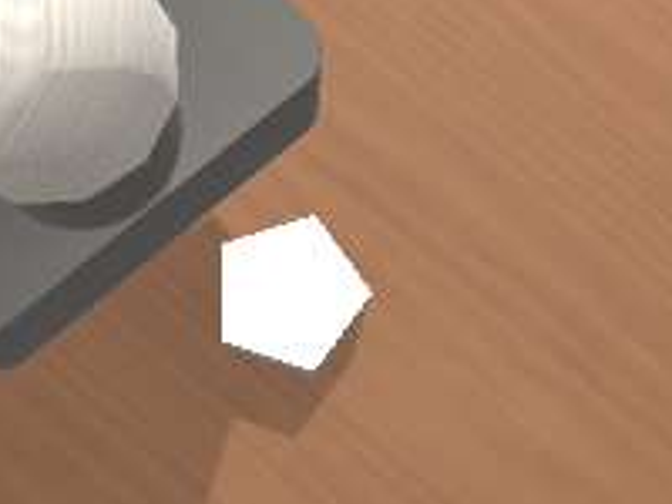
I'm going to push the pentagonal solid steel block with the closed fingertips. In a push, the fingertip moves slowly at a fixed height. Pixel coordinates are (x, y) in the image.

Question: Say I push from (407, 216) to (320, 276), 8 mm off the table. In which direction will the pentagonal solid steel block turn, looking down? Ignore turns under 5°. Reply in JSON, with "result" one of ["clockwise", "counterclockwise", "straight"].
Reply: {"result": "straight"}
